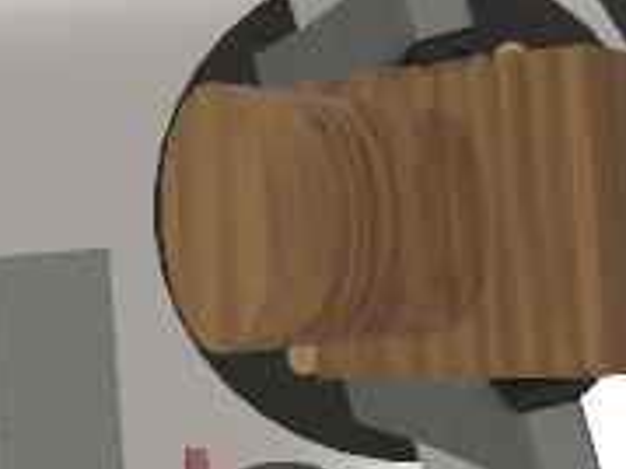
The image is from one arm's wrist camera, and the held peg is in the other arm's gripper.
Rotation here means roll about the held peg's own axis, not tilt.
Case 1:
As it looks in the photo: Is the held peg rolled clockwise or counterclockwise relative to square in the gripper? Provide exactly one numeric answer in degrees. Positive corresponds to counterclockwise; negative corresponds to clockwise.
-9
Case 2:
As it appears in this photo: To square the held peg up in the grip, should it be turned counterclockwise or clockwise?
counterclockwise
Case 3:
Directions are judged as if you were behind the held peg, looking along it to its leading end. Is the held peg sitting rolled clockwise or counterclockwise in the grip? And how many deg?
counterclockwise, 9°
